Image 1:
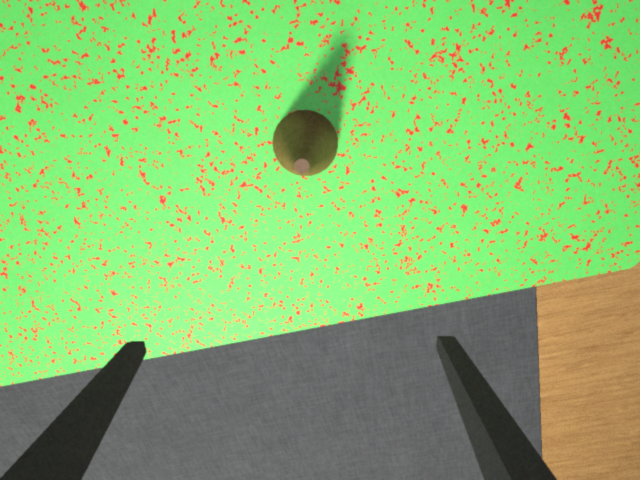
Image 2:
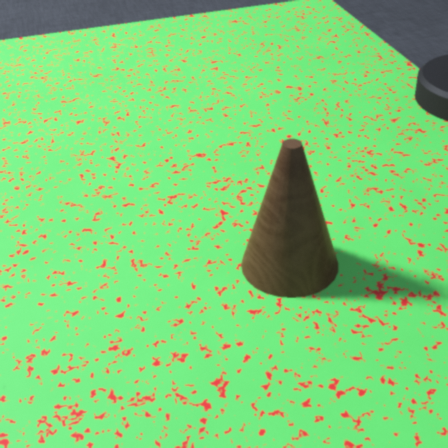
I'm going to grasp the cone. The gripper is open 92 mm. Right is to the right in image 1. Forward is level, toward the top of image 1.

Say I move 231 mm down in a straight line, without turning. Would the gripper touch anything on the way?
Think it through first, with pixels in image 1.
Path of the gripper's tip: [291, 343] to [307, 167]
Height above the table: 220 mm to -12 mm
After 221 mm, a finger hits the table at [368, 172].
Answer: Yes
